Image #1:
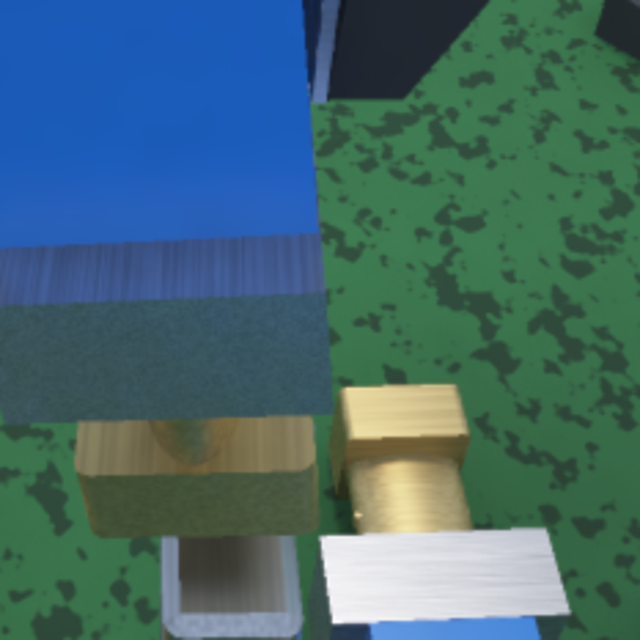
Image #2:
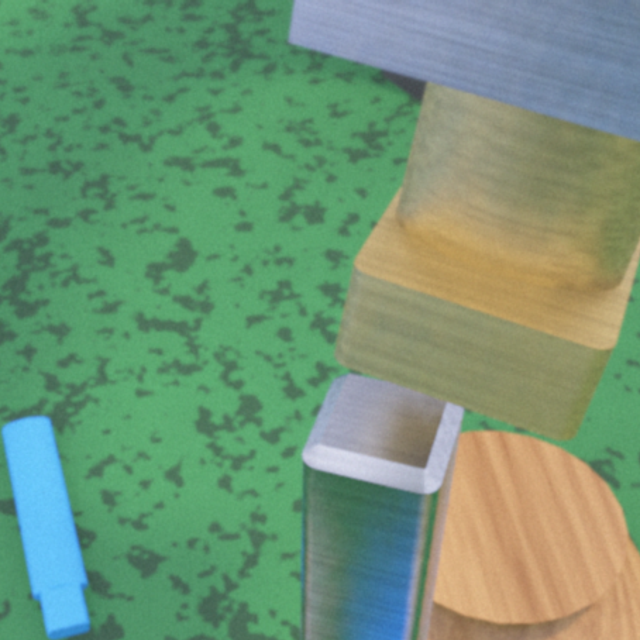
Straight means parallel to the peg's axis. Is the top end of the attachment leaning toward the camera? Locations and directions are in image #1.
No
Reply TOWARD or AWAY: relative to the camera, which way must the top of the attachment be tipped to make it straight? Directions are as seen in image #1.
TOWARD
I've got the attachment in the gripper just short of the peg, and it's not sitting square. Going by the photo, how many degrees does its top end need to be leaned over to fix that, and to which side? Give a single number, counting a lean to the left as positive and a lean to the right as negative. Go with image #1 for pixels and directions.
-8°
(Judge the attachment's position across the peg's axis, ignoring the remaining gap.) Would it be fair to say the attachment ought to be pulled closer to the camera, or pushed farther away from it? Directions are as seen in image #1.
pulled
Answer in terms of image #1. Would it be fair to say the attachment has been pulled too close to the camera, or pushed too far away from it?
pushed
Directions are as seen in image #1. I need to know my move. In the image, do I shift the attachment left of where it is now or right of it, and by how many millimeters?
Right of it, 4 mm
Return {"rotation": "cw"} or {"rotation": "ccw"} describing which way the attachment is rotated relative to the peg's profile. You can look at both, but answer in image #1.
{"rotation": "cw"}
